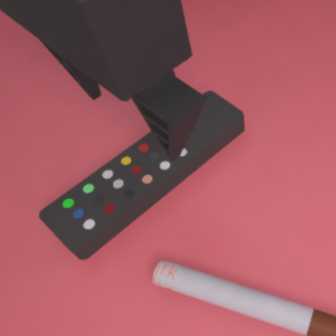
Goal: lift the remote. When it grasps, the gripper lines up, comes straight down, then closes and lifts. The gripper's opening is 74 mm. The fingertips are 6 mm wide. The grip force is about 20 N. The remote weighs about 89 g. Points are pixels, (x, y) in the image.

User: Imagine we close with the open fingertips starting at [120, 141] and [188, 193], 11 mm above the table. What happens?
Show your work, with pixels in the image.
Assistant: Way in: clear.
The fingers overlap it by 6 mm from their tips.
Width at the pads: 41 mm
Once gripped, the pads press on it head-on.
Weight: about 89 g
Center of mass: [152, 166], 1 mm horizontally from the middle of where it's gripped
The pads can hold that.
Answer: It's held firmly, and lifts cleanly.
